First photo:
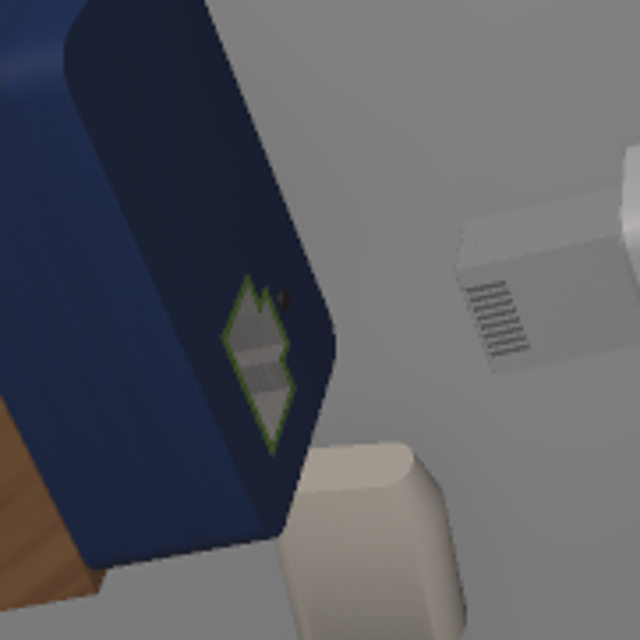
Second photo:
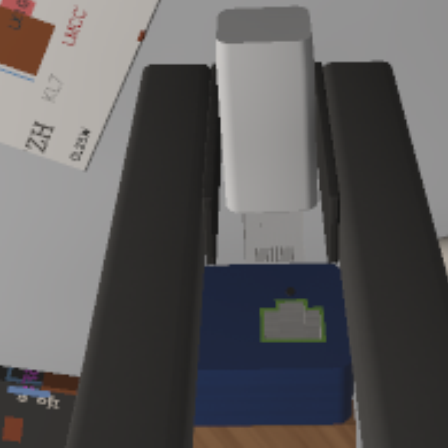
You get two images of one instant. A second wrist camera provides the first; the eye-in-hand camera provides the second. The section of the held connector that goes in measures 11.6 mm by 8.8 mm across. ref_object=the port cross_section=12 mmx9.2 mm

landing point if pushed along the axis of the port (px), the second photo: (276, 329)
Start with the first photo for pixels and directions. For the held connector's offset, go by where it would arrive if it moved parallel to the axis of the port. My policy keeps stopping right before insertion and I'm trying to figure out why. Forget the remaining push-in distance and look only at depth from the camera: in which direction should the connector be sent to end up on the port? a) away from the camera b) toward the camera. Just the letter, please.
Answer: a
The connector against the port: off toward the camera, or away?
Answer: toward the camera
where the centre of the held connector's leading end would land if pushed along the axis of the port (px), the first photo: (244, 343)
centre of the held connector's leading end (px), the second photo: (274, 251)
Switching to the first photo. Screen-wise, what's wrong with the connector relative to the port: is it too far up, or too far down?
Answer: It's too far up on the screen.
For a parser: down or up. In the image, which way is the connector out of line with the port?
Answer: up
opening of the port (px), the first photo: (259, 364)
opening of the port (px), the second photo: (292, 324)
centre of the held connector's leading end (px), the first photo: (477, 298)
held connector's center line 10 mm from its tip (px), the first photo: (587, 274)
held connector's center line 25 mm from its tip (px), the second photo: (269, 147)
